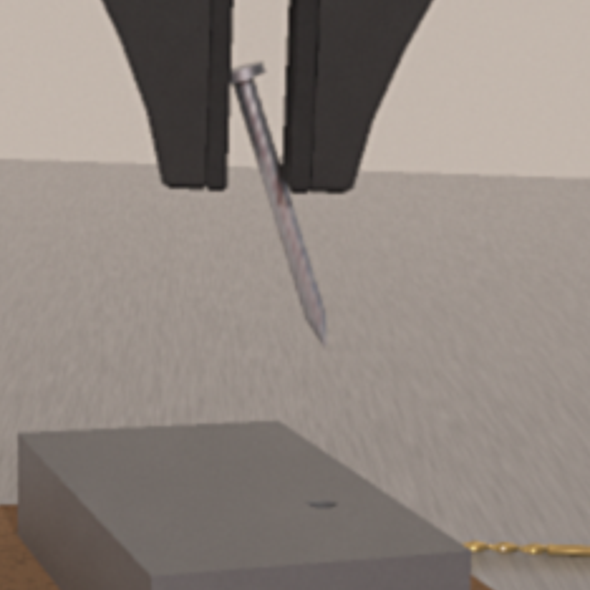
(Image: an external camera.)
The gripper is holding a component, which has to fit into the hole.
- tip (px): [324, 345]
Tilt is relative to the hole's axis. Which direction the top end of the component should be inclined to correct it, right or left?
It should be inclined to the right.
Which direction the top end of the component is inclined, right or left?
It is inclined to the left.
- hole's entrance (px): [321, 503]
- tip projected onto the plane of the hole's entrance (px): [319, 503]
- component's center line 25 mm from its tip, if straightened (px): [333, 87]
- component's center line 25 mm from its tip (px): [248, 98]
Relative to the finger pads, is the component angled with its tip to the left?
no
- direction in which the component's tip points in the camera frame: [0.27, 0.93, 0.25]
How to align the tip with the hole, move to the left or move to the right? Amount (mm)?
0 mm
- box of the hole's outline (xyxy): [308, 500, 335, 507]
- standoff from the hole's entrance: 16 mm
